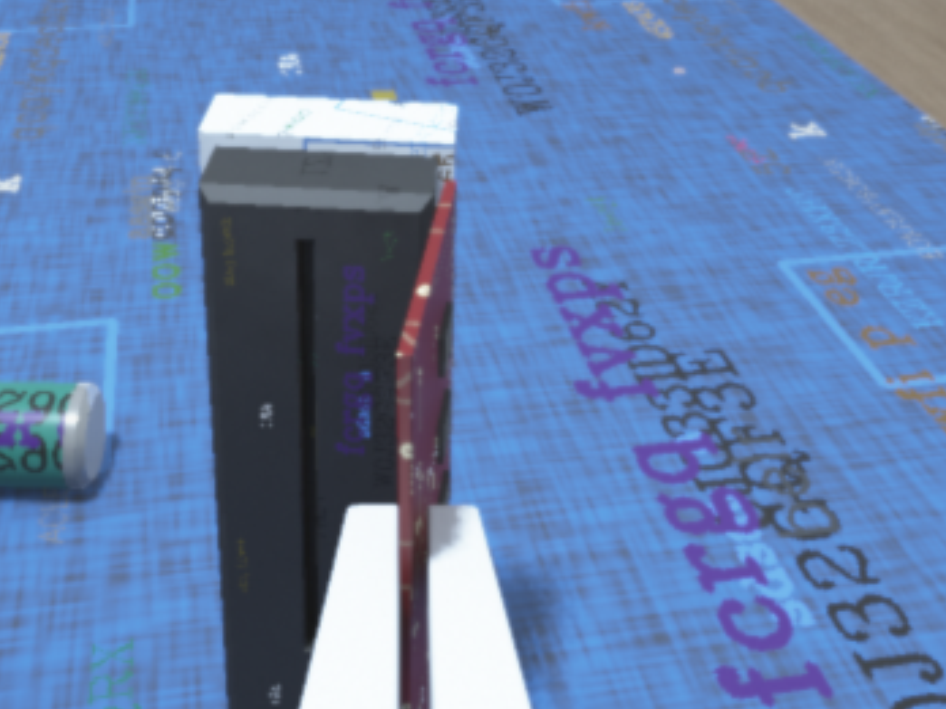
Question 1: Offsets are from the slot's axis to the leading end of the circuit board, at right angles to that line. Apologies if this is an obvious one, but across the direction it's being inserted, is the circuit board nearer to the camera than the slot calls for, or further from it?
nearer

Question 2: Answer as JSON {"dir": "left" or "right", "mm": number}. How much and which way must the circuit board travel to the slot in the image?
{"dir": "left", "mm": 19.9}

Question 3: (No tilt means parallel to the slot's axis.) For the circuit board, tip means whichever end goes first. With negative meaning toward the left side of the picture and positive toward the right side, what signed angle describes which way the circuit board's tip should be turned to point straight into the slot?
-5°

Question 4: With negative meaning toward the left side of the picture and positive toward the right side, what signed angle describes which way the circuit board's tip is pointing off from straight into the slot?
+5°

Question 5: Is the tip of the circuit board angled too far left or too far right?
Too far right
